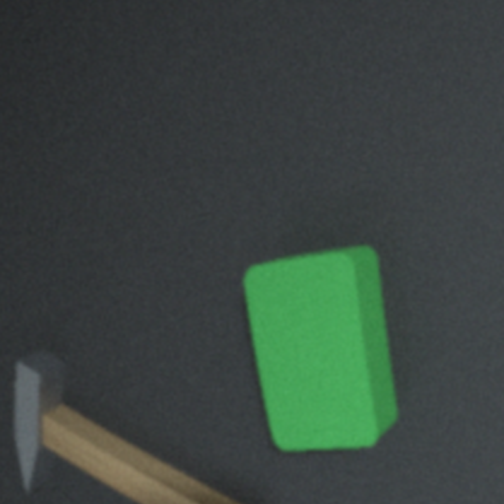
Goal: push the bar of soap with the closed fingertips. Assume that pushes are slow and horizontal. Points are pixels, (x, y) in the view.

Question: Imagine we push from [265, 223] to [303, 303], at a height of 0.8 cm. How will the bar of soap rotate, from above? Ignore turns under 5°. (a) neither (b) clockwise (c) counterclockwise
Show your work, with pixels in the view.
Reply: In the view, it goes mostly down.
The center of mass is at [321, 349]. Projected to the push's height, it's at [325, 347].
The push's line passes through the center of mass.
Pushing down, through the center of mass, slides it with almost no turn.
Answer: a
